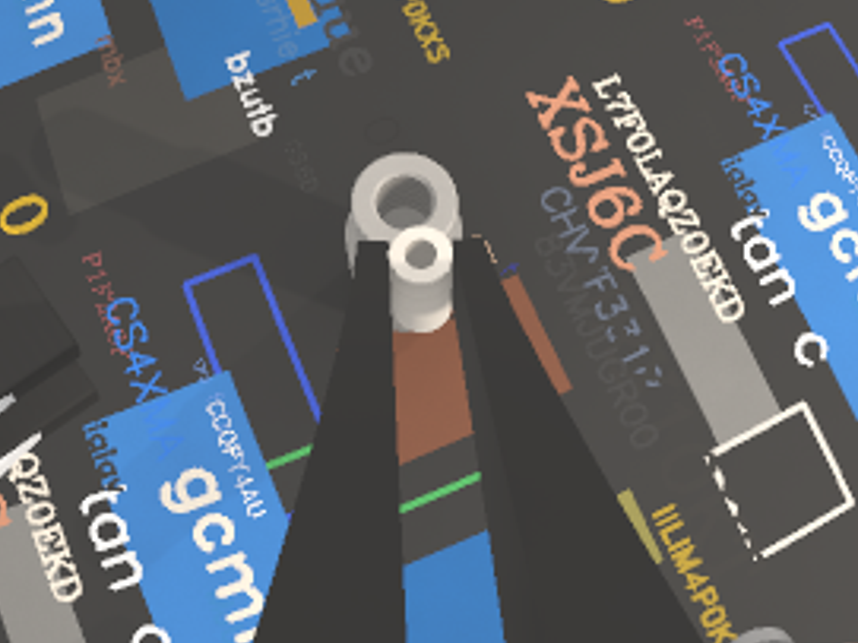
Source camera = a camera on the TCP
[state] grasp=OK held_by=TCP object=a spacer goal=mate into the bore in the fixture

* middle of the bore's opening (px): (404, 201)
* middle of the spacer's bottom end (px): (422, 305)
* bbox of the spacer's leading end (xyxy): [393, 278, 451, 332]
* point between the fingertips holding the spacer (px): (420, 267)
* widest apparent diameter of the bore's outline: 57 px
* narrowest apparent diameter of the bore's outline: 53 px
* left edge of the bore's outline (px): (375, 200)
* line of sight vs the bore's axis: 21°
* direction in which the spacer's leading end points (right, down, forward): [0.03, 0.50, 0.87]
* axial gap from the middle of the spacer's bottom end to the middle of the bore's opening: 2 mm
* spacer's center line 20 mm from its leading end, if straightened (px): (424, 272)
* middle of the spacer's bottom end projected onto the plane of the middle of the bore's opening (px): (421, 308)
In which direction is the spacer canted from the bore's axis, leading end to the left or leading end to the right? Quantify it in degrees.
right, 2°
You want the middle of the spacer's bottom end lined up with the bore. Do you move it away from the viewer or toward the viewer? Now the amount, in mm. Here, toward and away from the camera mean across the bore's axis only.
away, 20 mm
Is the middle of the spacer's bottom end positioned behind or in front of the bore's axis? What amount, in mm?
in front, 20 mm
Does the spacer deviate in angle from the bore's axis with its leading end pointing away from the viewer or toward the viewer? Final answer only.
toward
